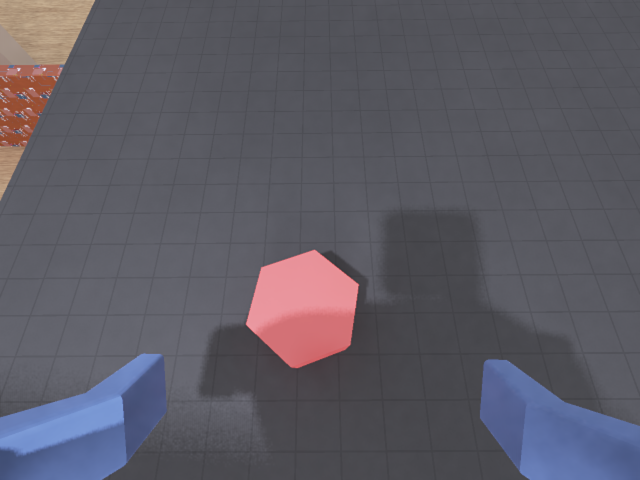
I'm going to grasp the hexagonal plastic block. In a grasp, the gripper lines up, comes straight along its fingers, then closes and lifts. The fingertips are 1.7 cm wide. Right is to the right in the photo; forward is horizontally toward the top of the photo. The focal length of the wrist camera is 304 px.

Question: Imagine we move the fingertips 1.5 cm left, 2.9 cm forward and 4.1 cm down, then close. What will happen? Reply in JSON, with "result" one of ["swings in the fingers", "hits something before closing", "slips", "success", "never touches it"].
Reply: {"result": "success"}

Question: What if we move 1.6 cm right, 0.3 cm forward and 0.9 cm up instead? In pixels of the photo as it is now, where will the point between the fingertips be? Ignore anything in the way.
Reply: (387, 376)

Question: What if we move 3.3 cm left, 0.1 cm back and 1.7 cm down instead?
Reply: (216, 387)
